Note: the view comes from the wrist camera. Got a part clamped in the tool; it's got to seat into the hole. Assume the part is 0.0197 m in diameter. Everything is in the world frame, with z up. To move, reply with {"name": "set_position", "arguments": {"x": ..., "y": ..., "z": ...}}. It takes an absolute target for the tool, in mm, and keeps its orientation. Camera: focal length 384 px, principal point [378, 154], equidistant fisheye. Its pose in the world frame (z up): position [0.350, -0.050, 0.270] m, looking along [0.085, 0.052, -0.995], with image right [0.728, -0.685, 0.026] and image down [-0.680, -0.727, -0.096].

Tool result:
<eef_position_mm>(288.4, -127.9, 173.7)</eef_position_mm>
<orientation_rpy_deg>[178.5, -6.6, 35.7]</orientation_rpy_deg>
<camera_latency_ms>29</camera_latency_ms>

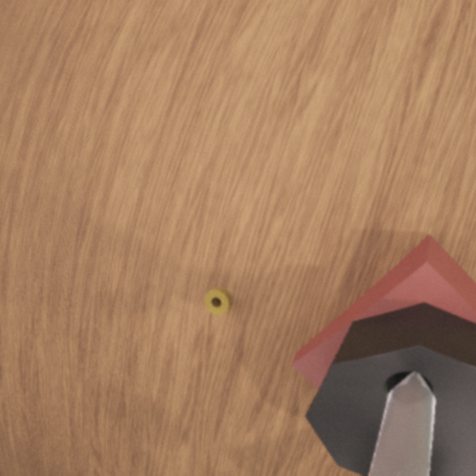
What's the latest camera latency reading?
29 ms
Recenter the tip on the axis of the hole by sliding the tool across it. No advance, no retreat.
{"name": "set_position", "arguments": {"x": 280.5, "y": -132.4, "z": 171.6}}
